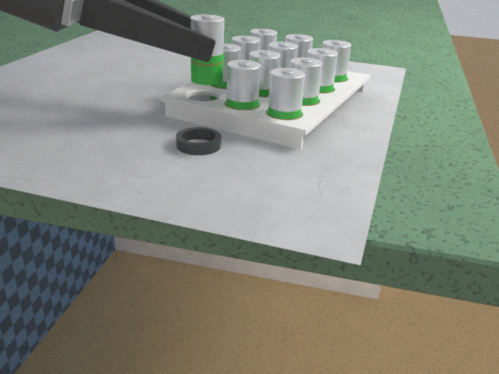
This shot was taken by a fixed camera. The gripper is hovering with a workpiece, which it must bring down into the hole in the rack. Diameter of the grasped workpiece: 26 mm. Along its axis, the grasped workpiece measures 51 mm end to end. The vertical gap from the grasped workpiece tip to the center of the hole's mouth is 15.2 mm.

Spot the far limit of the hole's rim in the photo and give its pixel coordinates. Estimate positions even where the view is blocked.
(203, 89)

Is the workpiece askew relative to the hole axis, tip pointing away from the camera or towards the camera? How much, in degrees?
0 degrees

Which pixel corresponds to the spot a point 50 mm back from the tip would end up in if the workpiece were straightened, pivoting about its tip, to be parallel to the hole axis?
(207, 17)

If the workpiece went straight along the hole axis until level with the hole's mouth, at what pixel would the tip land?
(206, 98)

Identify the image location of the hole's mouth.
(202, 95)

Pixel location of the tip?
(206, 80)

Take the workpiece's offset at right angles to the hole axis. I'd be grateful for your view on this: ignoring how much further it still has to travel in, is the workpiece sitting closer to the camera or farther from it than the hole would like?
closer

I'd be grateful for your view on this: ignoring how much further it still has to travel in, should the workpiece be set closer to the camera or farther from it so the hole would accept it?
farther

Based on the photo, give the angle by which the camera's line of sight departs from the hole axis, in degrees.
71 degrees

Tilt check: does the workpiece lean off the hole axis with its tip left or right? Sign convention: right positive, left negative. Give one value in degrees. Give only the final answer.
0

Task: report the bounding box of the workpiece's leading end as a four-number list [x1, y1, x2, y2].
[191, 75, 222, 85]
